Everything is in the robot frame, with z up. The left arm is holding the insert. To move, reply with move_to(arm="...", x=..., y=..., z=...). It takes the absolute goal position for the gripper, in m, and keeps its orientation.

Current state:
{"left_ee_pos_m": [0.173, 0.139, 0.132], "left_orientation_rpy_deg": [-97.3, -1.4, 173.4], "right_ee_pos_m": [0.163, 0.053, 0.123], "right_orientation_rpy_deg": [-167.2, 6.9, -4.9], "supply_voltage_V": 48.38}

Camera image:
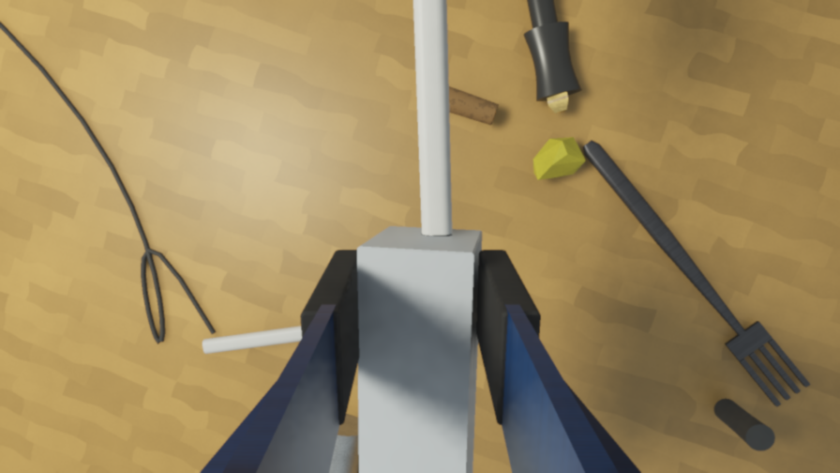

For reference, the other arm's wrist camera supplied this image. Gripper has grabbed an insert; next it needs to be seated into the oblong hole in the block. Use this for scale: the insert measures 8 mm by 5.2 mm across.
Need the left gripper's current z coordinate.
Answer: 0.132

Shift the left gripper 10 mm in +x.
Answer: move_to(arm="left", x=0.183, y=0.139, z=0.132)
